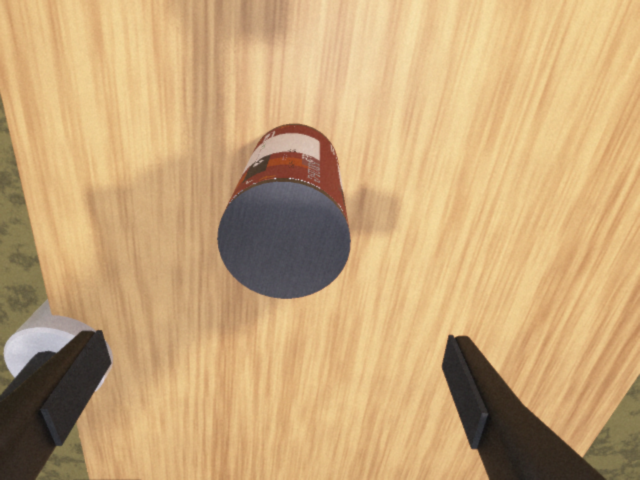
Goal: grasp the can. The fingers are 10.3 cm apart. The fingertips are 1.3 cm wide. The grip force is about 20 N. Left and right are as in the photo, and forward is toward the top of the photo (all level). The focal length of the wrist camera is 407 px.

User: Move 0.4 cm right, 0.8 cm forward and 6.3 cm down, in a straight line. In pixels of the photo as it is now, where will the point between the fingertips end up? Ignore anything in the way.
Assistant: [297, 232]

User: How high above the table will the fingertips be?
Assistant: 14.1 cm

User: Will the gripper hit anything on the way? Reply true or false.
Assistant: false
